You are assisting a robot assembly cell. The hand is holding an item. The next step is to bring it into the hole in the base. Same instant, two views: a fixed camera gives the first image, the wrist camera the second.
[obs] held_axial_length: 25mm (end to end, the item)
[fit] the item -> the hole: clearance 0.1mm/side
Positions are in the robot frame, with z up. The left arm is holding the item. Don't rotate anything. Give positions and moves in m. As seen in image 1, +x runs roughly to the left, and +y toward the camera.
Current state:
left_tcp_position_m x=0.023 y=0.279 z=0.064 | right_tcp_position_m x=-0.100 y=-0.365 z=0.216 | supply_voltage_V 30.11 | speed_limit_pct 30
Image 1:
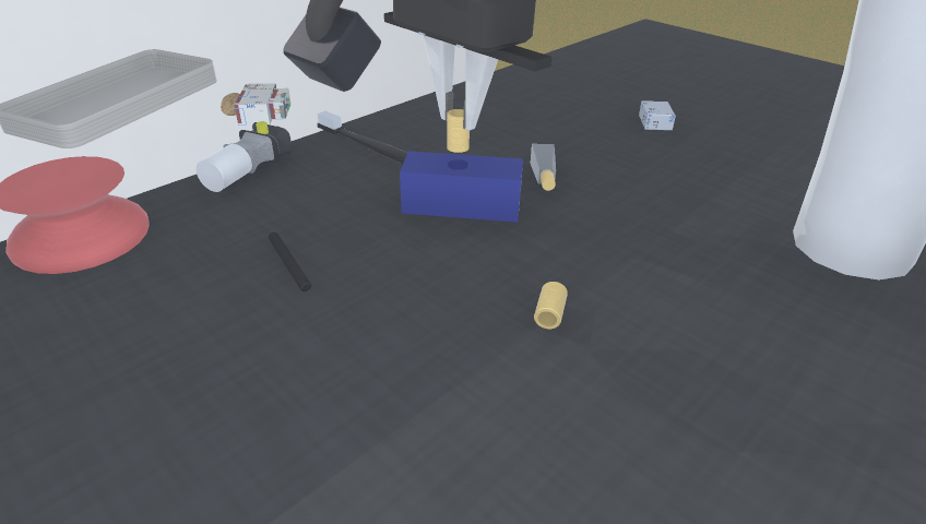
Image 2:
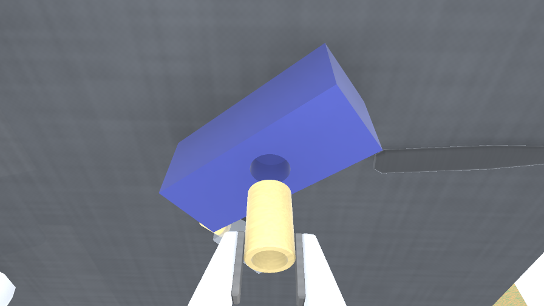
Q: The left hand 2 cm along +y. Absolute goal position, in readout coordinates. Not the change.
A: x=0.023 y=0.299 z=0.064
